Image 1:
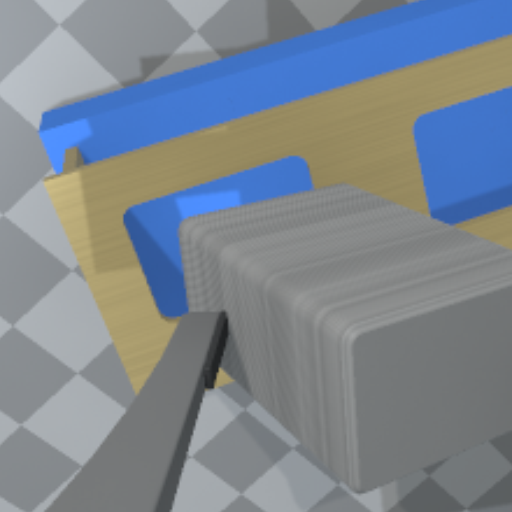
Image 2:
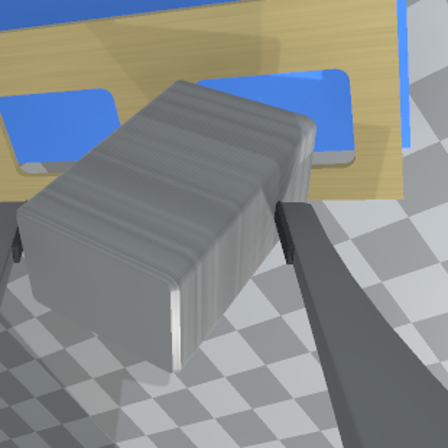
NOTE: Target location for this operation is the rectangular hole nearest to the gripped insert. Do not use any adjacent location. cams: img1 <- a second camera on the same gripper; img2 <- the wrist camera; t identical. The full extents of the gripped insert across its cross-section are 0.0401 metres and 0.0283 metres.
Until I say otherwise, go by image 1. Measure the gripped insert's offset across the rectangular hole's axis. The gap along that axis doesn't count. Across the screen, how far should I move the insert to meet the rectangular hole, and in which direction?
6 mm to the left
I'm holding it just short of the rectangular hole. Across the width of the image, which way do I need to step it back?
To the left.
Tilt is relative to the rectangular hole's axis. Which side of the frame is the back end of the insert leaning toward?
Right
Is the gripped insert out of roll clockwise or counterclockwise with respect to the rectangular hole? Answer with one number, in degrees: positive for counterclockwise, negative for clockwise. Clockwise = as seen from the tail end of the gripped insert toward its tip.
-12.1
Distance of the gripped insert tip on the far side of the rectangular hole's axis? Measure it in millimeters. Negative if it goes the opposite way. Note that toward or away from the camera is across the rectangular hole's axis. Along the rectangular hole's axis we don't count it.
2
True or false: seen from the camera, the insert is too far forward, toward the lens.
False
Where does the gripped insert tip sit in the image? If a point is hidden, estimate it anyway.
(272, 261)
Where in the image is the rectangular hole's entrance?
(232, 241)
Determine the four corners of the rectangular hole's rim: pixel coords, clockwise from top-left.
(117, 210), (304, 151), (337, 269), (164, 326)
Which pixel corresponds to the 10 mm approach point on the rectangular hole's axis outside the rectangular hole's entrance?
(239, 259)
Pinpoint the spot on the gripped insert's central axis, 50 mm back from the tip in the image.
(410, 347)
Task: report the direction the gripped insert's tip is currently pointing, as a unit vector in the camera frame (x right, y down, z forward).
[-0.53, -0.30, 0.80]
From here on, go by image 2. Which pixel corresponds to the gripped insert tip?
(241, 141)
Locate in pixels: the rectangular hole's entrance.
(273, 124)
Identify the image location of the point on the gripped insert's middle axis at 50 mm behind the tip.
(131, 254)
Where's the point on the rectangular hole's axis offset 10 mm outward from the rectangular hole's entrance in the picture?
(267, 142)
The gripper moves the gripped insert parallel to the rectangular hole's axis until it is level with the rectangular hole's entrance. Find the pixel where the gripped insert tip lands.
(249, 119)
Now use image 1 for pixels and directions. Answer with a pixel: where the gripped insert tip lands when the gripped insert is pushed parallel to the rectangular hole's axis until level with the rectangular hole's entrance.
(262, 239)
